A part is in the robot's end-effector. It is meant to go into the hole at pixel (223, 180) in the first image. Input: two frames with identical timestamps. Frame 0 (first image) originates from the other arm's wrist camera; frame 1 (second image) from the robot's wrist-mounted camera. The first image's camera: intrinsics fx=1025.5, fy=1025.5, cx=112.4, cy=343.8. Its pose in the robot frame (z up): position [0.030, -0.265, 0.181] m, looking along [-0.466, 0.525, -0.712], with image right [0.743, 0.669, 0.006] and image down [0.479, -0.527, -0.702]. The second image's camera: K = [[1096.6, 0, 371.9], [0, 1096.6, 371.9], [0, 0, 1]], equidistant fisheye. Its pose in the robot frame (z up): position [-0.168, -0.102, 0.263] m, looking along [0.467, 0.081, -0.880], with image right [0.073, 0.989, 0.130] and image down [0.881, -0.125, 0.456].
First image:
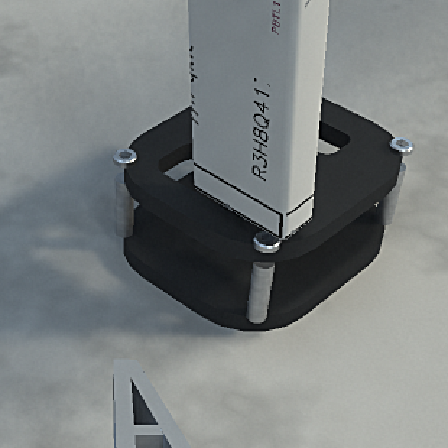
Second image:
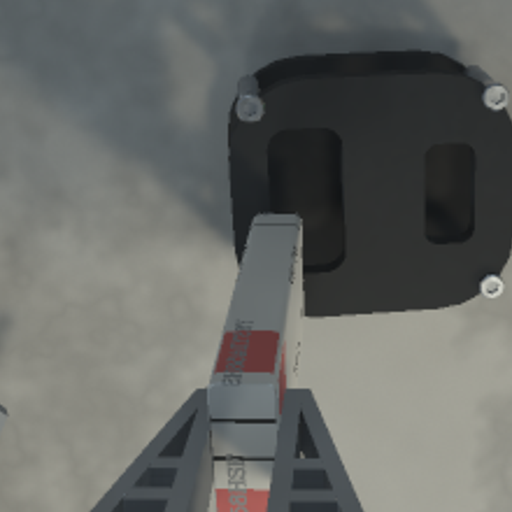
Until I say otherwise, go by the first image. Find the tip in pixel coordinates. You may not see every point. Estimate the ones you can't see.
[251, 201]
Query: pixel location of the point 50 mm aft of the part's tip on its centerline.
[255, 11]
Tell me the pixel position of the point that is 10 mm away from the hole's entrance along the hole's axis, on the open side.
[226, 146]
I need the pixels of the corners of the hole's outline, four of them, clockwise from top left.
[149, 165], [194, 138], [300, 196], [255, 227]
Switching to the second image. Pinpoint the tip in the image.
[278, 273]
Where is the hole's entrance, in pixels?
[307, 202]
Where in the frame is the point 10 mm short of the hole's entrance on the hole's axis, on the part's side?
[310, 217]
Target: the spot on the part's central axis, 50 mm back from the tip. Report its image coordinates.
[261, 373]
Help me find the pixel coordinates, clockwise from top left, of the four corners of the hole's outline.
[265, 130], [342, 126], [346, 271], [273, 276]
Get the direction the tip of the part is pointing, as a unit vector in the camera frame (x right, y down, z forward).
[-0.01, -0.45, 0.89]
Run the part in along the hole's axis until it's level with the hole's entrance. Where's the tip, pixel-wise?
[277, 264]
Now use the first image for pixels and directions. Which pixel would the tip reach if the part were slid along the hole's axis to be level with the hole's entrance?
[249, 219]
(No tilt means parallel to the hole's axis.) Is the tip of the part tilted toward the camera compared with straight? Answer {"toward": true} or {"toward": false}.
{"toward": false}
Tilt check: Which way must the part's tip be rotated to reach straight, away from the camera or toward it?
The tip must be rotated 5° toward the camera.
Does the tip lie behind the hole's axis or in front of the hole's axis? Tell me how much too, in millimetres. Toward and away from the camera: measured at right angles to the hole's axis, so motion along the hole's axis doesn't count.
in front, 14.6 mm
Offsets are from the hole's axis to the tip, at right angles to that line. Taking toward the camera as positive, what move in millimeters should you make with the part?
-14.6 mm
